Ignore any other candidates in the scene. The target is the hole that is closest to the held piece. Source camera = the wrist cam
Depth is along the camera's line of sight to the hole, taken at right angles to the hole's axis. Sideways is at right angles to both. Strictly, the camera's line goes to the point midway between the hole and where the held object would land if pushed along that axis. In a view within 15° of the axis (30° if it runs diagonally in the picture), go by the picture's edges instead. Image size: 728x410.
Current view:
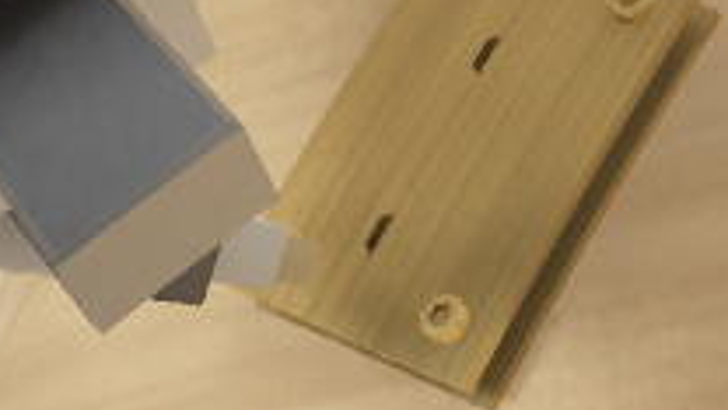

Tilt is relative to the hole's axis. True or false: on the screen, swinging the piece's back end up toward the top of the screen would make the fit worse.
False
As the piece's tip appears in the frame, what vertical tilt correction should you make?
Tip tilted down
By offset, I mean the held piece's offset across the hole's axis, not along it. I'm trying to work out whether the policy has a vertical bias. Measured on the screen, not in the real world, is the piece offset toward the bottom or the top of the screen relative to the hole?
Bottom
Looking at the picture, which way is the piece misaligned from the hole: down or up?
Down
